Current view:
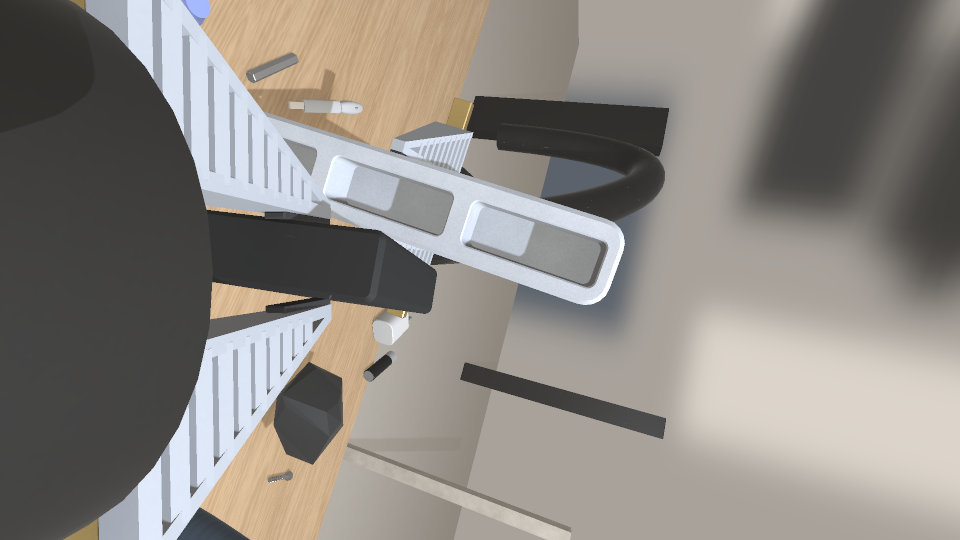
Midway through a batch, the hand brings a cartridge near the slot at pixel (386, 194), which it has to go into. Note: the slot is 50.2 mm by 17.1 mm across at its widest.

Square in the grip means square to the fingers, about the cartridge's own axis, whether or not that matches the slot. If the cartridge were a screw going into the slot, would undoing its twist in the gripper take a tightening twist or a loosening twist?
It would take a loosening twist of 7 degrees.
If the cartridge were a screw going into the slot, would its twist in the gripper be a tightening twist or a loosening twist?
It would be a tightening twist of 7 degrees.
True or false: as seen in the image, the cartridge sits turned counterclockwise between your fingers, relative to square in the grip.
False
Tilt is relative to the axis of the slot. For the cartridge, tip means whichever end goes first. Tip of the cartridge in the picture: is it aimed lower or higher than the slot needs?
lower
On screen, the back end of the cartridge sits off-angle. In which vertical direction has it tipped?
Up
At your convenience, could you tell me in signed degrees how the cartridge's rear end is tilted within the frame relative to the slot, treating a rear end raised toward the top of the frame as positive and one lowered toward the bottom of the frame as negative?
+11°
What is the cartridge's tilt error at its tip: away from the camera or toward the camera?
The tip is off by 3° away from the camera.
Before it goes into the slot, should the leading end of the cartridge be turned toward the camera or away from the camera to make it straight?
toward
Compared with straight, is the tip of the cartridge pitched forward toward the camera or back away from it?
The tip is pitched back away from the camera.
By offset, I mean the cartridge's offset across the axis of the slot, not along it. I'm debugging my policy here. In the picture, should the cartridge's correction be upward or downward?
Upward
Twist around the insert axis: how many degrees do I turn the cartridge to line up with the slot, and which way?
12°, clockwise
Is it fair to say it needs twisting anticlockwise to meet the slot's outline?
No
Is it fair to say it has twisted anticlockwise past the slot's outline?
Yes
